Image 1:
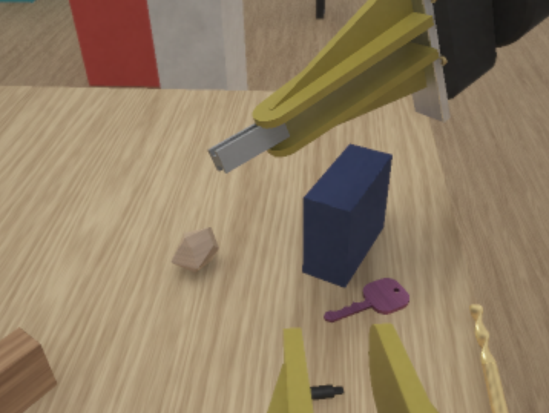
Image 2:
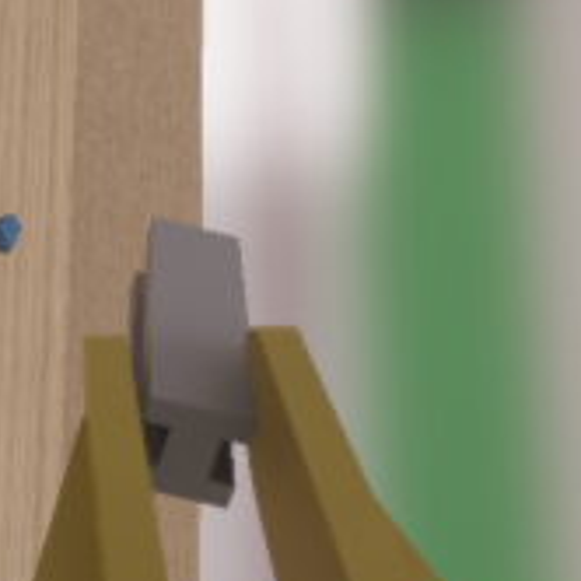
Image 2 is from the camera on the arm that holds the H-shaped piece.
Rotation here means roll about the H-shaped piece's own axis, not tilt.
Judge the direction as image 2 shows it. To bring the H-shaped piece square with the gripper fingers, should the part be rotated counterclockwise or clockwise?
Counterclockwise
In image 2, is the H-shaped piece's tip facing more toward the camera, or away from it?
Away
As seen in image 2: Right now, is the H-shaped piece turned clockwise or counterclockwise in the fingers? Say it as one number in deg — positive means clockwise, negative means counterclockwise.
+15
